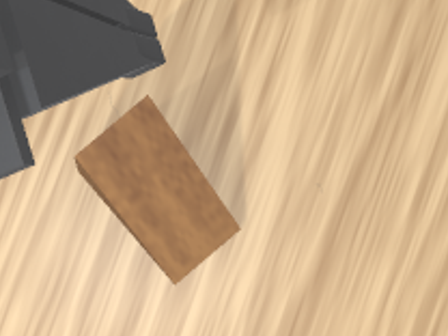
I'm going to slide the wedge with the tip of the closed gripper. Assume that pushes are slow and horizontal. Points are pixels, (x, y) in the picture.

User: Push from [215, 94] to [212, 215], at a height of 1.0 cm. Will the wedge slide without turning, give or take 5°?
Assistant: No
